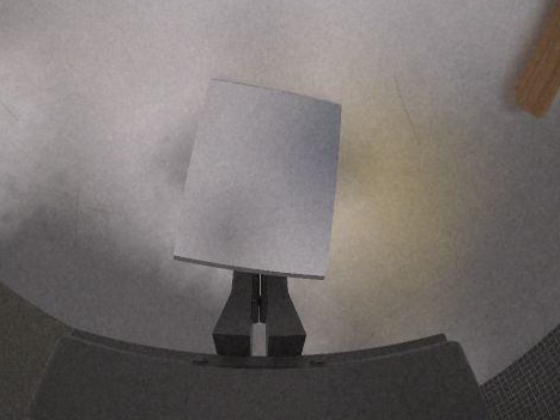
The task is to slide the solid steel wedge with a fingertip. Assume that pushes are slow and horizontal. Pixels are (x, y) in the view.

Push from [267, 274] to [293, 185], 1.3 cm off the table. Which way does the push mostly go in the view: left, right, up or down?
up

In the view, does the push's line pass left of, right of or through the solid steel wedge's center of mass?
Right of it

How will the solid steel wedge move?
It slides, and turns counterclockwise by about 30° (seen from above).
